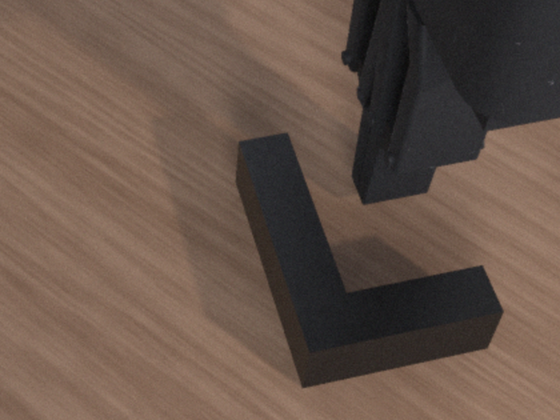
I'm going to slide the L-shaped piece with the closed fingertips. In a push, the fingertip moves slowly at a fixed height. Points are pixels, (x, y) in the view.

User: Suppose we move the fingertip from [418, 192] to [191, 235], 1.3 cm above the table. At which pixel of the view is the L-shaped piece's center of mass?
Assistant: [337, 278]

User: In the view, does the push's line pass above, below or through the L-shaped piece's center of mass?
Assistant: Above it

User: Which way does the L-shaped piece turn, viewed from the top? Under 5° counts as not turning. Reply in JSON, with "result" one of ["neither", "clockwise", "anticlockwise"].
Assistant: {"result": "anticlockwise"}
